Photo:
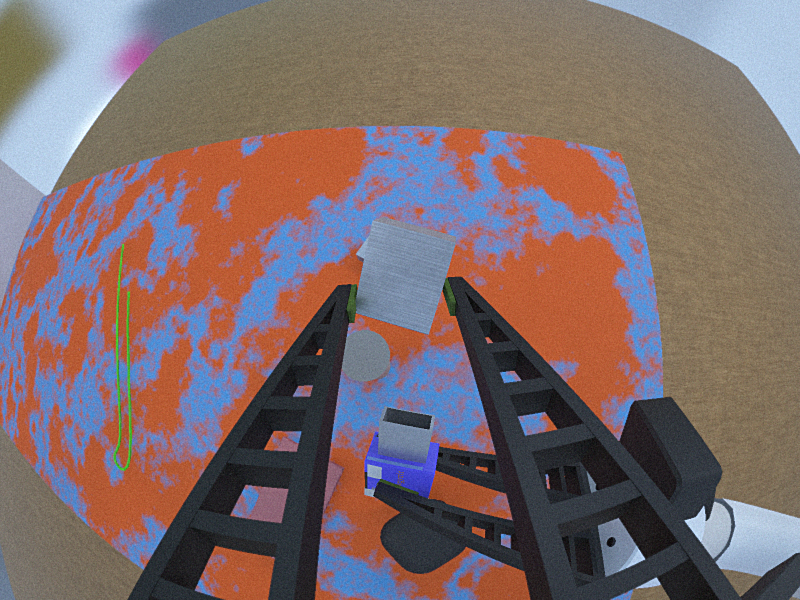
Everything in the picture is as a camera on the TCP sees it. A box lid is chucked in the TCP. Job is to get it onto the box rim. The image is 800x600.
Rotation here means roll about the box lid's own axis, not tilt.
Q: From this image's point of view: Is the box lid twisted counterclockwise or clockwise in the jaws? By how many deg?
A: clockwise, 11.7°
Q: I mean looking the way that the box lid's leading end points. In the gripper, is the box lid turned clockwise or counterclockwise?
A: clockwise
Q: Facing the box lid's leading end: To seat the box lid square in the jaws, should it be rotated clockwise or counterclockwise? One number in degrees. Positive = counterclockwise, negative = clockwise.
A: -11.7
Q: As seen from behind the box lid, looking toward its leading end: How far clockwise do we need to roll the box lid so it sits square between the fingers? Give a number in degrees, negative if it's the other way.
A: -11.7
